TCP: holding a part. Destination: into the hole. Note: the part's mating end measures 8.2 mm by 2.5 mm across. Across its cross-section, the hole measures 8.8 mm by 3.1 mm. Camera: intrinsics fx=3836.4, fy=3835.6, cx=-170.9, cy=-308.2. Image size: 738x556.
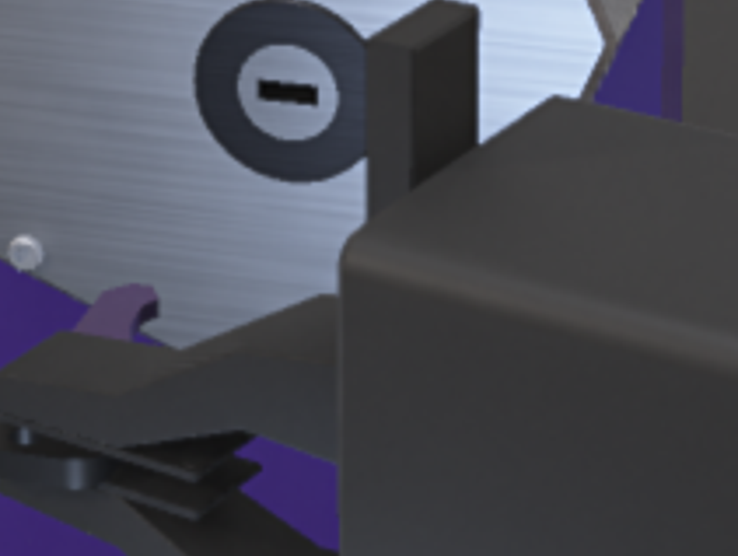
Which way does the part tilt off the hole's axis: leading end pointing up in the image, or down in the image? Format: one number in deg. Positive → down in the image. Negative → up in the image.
0
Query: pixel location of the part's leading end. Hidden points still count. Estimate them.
(142, 293)
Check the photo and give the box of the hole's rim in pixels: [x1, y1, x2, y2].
[256, 78, 318, 106]
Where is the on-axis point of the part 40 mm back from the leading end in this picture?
(35, 439)
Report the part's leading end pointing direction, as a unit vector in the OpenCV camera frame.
[0.38, -0.28, 0.88]
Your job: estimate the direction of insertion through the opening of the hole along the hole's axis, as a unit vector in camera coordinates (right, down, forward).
[0.37, -0.28, 0.89]
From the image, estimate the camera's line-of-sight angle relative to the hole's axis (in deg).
27 degrees
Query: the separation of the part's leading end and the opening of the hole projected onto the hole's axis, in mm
67.0 mm
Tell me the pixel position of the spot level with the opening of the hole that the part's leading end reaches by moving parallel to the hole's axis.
(288, 93)
